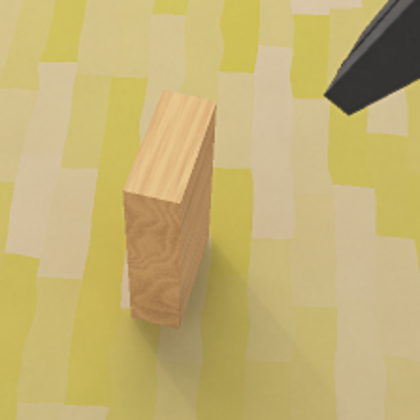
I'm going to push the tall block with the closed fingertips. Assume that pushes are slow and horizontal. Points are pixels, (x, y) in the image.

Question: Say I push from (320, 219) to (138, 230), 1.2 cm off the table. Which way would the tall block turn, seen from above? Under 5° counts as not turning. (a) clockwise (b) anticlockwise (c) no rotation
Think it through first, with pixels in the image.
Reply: In the image, it goes mostly left.
The center of mass is at (171, 216). Projected to the push's height, it's at (171, 254).
The push's line passes above the center of mass.
Pushing left, above the center of mass, turns it counterclockwise.
Answer: b
